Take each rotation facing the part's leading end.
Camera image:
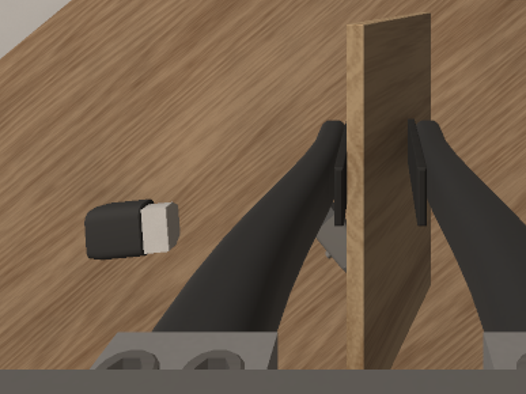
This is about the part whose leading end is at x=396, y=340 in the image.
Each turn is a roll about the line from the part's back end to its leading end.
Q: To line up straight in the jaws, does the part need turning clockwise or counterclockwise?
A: clockwise
